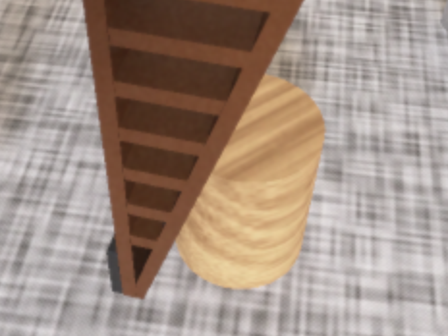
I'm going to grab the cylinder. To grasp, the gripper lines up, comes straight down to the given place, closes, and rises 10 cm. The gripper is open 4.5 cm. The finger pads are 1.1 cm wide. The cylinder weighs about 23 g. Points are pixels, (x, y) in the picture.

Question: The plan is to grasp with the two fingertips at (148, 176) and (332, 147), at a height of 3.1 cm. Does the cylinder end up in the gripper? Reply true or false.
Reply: true
